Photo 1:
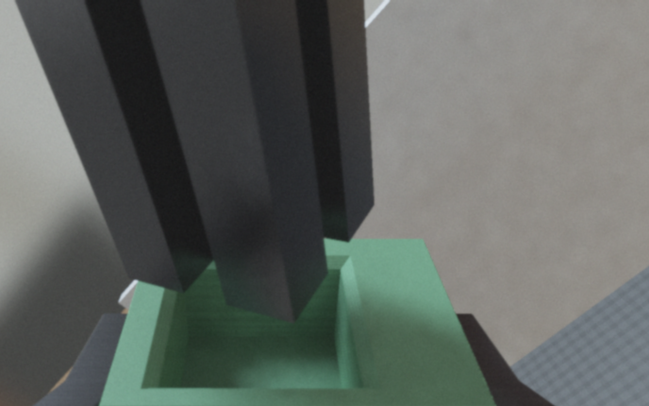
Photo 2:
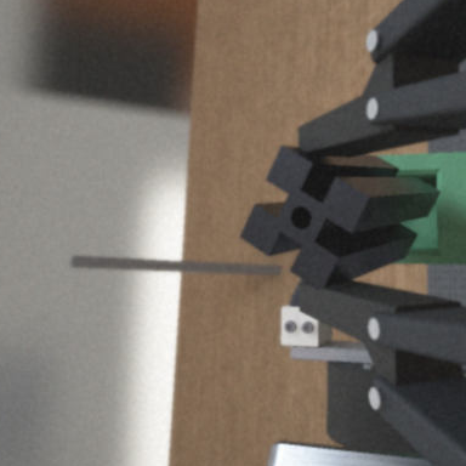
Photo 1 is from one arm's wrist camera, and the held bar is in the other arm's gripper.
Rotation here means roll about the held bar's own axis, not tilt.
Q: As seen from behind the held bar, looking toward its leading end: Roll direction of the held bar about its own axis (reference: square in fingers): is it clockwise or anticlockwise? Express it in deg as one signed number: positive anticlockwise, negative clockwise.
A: -30

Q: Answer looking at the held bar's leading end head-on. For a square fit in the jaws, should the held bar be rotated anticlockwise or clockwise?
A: Clockwise

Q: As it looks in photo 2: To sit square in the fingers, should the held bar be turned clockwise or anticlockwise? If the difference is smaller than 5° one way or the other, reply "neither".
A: Anticlockwise

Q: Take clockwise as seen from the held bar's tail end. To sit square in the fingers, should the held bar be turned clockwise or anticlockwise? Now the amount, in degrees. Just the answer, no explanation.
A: 30° anticlockwise
